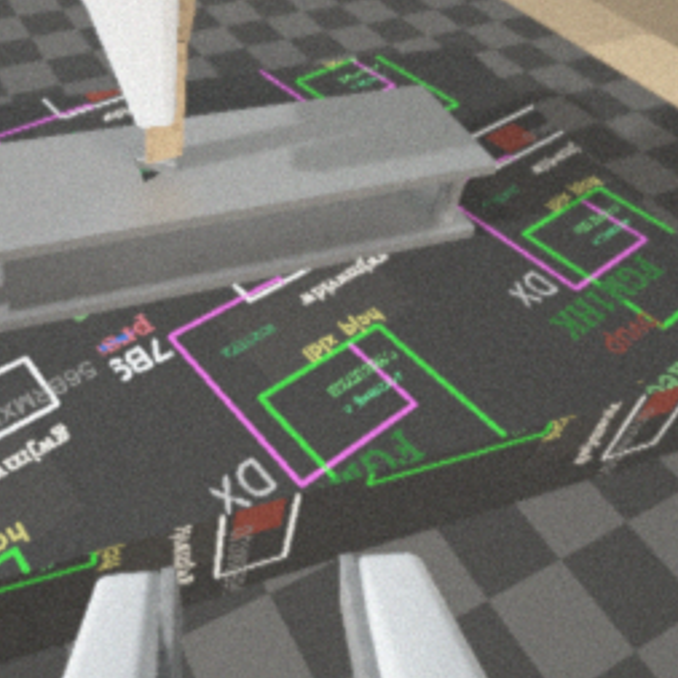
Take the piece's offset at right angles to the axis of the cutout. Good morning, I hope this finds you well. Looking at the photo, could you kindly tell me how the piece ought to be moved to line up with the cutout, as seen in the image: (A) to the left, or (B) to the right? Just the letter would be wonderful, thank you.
A
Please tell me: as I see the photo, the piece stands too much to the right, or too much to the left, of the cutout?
Too much to the right
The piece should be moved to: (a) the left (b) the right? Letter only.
a
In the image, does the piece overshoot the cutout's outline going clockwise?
Yes.
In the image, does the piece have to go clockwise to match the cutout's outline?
No.
